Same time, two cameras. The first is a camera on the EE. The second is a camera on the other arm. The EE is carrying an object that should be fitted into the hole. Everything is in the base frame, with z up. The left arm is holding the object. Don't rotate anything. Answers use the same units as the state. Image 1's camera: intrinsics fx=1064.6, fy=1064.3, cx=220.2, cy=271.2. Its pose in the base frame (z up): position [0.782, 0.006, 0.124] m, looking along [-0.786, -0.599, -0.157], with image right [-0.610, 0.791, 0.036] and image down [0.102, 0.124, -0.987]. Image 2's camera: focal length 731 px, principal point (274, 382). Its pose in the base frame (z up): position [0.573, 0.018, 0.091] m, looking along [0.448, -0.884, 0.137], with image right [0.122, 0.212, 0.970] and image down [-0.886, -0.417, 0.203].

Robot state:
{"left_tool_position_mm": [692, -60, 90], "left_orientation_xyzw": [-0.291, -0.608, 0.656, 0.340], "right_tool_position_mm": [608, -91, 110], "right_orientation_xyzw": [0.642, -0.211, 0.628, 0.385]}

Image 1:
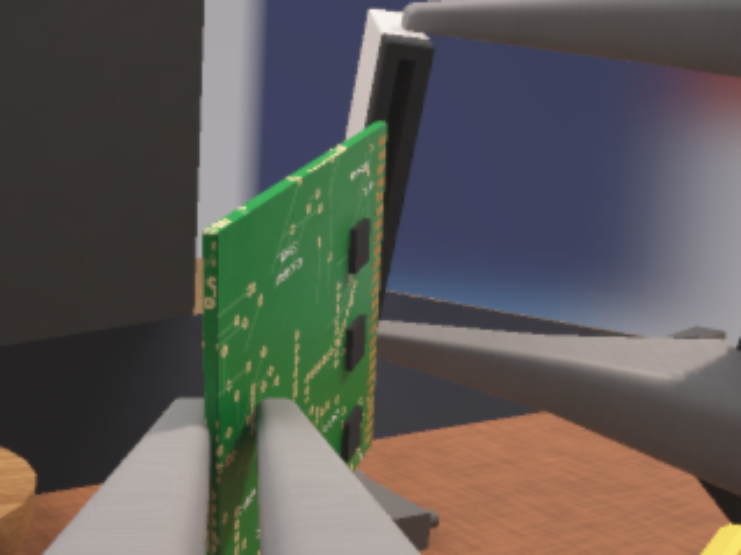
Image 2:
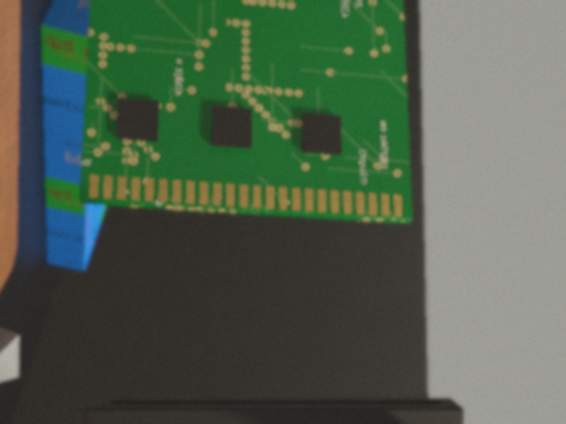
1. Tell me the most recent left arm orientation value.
[-0.291, -0.608, 0.656, 0.340]
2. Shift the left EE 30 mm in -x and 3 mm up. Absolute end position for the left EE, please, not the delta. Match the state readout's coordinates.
[662, -60, 93]
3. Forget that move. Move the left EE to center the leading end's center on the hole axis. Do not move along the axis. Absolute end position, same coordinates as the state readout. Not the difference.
[691, -57, 93]
